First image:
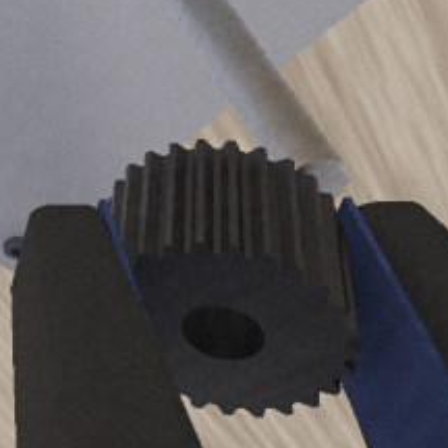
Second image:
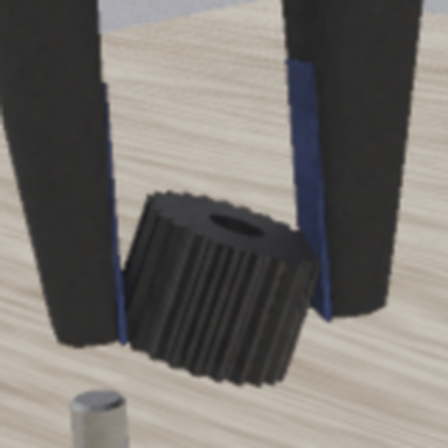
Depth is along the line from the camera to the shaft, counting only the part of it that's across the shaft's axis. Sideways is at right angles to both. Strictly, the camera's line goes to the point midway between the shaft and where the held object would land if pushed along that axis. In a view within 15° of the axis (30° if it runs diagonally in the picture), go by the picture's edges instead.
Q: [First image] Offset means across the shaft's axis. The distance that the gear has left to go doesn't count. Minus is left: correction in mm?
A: 9.4 mm
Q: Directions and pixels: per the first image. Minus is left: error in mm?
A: -9.4 mm
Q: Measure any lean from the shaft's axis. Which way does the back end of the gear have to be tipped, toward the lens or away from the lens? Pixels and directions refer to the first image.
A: Away from the lens
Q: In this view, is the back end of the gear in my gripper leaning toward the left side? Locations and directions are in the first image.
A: Yes
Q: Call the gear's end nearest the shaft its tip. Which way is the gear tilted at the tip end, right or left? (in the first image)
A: Right
